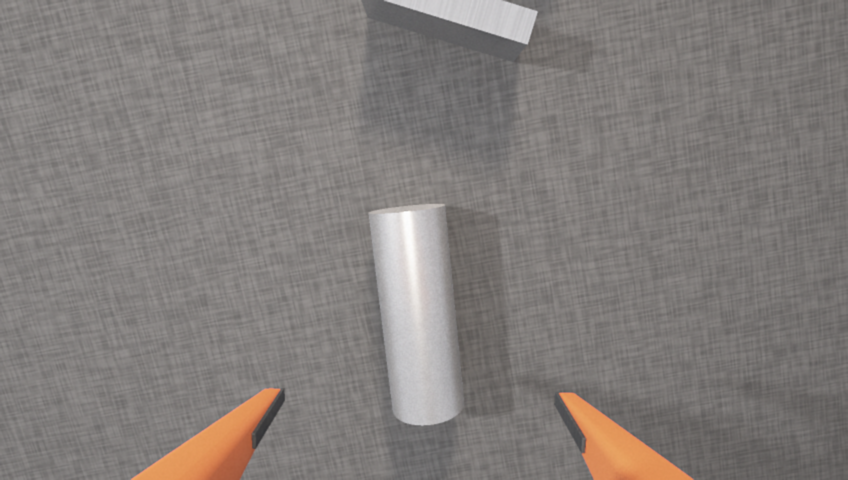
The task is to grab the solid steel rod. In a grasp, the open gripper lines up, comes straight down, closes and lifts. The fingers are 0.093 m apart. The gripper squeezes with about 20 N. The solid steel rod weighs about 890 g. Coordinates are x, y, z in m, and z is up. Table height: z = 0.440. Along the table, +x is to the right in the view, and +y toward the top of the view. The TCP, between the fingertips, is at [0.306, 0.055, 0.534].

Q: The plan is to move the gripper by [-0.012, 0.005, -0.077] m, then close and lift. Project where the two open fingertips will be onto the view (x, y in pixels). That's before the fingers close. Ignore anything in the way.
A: [306, 311] and [487, 314]

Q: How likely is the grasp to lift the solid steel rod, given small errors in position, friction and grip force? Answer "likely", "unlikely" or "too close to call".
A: likely
